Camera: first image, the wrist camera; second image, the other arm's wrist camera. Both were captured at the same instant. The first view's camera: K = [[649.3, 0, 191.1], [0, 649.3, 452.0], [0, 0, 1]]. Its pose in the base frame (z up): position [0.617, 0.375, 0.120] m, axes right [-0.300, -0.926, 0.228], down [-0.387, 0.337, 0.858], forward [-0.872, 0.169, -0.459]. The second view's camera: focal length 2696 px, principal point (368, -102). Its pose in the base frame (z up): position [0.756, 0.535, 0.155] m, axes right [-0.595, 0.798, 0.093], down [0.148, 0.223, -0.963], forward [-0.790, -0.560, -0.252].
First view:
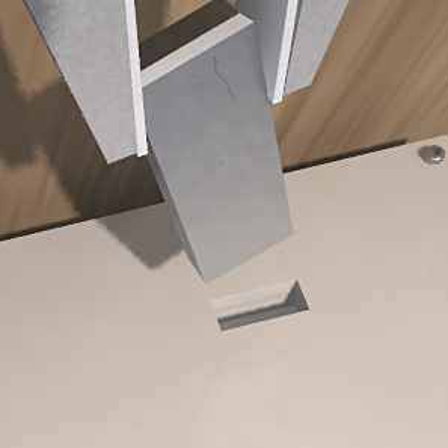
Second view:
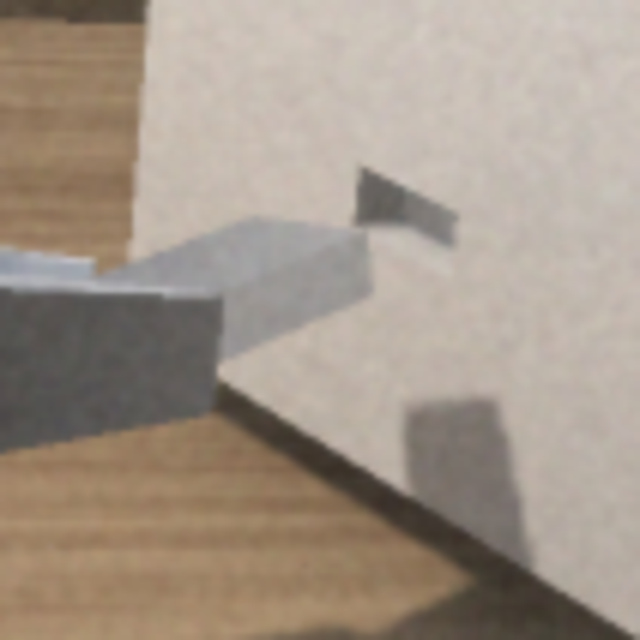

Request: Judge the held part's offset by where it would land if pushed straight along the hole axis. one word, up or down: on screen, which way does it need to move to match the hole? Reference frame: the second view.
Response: up

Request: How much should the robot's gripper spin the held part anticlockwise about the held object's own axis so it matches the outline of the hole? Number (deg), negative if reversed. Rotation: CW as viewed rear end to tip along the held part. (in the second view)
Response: -12.0

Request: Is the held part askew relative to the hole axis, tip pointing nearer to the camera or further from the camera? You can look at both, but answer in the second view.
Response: Further

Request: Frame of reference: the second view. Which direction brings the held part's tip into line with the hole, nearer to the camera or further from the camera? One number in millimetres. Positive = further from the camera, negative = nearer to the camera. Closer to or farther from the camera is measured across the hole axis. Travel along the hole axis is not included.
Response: 3.1

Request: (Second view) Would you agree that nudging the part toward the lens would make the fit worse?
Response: Yes

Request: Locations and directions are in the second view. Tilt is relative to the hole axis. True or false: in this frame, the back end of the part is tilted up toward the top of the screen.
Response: False
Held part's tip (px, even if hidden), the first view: (241, 250)
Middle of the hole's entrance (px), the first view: (259, 304)
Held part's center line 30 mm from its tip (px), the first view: (192, 86)
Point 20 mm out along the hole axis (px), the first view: (260, 223)
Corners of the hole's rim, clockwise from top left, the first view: (210, 299), (296, 278), (309, 309), (221, 331)
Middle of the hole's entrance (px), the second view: (404, 220)
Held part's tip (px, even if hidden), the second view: (318, 252)
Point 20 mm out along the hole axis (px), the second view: (266, 252)
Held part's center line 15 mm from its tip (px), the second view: (226, 290)
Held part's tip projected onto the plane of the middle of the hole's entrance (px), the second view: (424, 227)
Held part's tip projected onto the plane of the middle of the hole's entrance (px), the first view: (242, 310)
